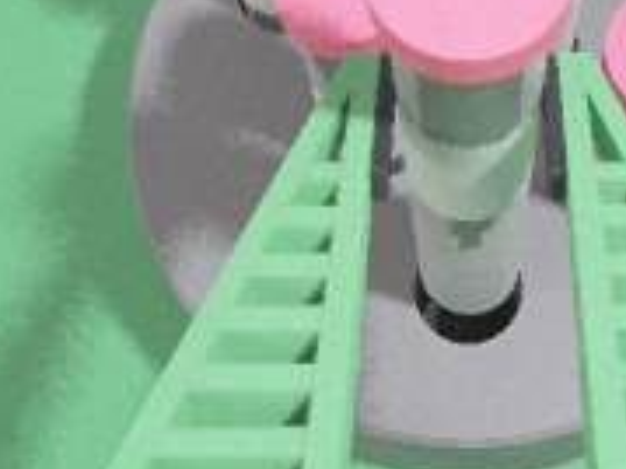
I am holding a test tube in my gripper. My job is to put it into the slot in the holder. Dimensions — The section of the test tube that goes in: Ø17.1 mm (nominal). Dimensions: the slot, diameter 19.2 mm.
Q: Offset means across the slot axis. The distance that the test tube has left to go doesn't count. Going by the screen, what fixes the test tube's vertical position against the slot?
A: Bring it lower

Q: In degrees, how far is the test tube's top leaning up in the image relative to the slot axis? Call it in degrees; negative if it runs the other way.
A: 0
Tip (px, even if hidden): [469, 265]
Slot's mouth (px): [468, 289]
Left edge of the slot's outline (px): [414, 288]
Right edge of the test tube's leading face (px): [513, 265]
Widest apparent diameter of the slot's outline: 109 px
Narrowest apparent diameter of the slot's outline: 108 px
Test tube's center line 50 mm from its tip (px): [469, 177]
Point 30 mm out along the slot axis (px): [468, 245]
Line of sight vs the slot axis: 13 degrees

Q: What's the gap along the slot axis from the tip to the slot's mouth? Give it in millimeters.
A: Unclear from nearly end-on: probably 2 to 27 mm. A look from the side would settle it.
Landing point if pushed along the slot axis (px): [469, 273]
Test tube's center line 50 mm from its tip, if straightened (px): [469, 177]
